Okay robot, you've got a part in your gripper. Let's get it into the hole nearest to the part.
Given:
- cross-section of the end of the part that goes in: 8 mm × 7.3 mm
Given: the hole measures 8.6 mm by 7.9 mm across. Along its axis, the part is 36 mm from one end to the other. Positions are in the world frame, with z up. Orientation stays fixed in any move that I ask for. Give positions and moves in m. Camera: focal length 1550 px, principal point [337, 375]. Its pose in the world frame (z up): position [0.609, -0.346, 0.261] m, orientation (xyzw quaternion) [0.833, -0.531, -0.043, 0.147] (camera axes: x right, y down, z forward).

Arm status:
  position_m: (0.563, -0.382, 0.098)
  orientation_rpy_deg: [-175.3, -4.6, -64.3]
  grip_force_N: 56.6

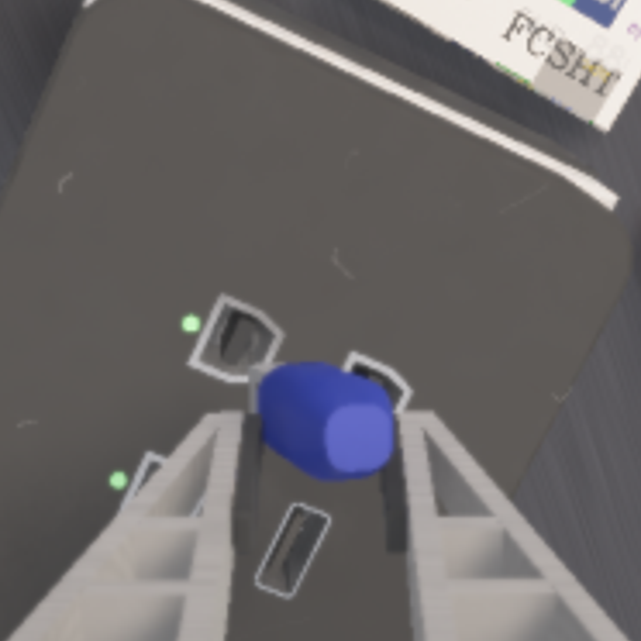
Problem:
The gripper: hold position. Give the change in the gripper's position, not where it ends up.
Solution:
(0.000, 0.000, 0.000)

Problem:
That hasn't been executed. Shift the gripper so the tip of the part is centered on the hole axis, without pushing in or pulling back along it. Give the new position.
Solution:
(0.563, -0.377, 0.098)

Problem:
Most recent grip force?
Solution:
56.6 N
